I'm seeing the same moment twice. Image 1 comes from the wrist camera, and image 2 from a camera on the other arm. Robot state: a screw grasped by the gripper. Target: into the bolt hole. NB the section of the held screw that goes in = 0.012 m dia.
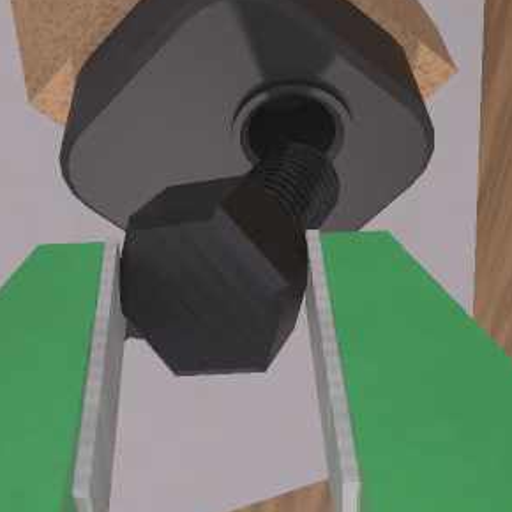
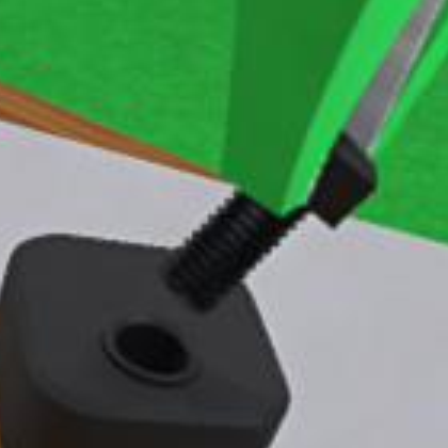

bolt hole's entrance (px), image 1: (292, 136)
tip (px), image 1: (299, 182)
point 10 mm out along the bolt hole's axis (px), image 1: (297, 175)
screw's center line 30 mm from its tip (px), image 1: (216, 271)
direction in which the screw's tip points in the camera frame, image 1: [0.40, -0.23, 0.89]
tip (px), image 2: (182, 290)
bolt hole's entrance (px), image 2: (154, 344)
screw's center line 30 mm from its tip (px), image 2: (310, 164)
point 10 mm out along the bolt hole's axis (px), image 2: (172, 300)
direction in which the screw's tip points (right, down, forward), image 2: [-0.70, 0.67, 0.24]
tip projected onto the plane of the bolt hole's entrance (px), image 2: (159, 347)
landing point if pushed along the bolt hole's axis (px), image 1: (292, 130)
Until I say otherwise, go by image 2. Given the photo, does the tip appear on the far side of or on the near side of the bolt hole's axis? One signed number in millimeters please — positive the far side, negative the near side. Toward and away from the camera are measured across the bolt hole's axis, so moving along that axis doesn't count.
-0.4
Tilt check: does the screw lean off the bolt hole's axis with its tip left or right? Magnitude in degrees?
left, 22.5°
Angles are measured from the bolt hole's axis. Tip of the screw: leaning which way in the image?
Left
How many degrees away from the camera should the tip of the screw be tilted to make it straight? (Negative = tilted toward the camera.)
16.5°
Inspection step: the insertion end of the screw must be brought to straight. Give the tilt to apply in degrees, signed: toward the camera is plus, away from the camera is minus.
-16.5°
